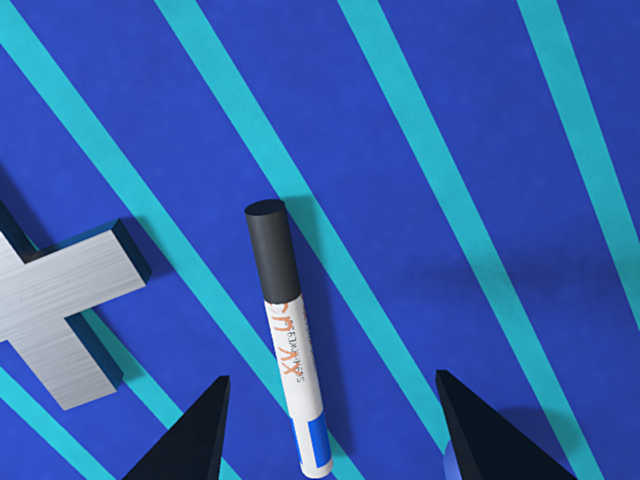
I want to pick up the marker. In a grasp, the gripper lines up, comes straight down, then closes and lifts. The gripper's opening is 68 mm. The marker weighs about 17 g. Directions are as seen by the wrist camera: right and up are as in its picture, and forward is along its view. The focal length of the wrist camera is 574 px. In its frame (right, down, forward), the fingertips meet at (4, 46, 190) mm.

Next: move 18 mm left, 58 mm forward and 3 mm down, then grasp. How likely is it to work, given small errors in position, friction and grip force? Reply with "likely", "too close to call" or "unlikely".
too close to call
